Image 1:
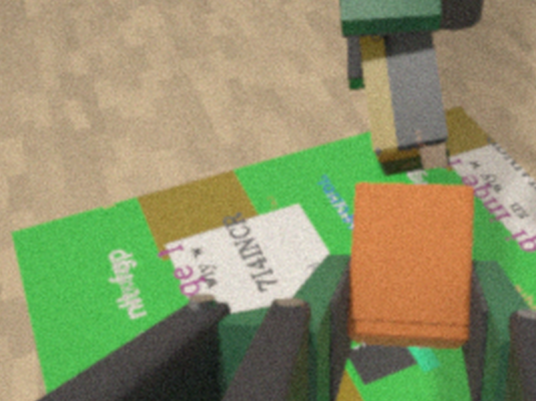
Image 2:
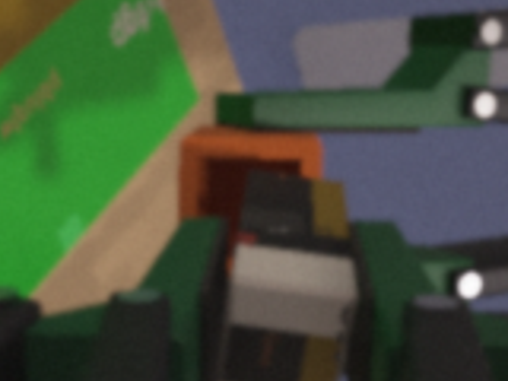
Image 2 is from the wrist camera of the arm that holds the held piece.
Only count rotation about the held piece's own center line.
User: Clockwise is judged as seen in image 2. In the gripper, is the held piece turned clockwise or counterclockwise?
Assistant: clockwise
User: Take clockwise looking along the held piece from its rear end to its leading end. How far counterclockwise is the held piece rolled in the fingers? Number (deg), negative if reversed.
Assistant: -7
